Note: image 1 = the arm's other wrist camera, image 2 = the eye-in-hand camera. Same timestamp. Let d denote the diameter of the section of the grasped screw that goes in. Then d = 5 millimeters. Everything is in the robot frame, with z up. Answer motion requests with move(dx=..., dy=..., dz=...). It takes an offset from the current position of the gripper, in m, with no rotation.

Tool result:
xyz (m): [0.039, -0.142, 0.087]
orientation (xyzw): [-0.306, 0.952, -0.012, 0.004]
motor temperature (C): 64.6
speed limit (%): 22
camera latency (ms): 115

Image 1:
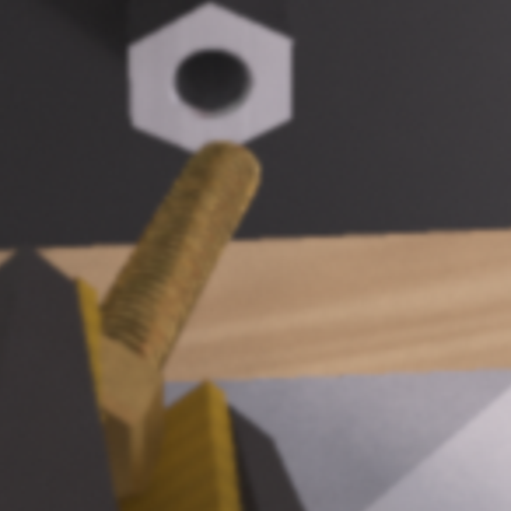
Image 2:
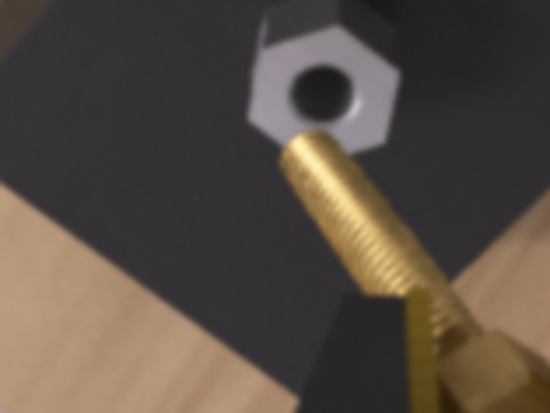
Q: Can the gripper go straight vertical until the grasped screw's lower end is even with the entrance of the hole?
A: move(dx=0.000, dy=0.000, dz=-0.010)

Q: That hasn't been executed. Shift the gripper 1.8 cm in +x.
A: move(dx=0.018, dy=0.000, dz=0.000)
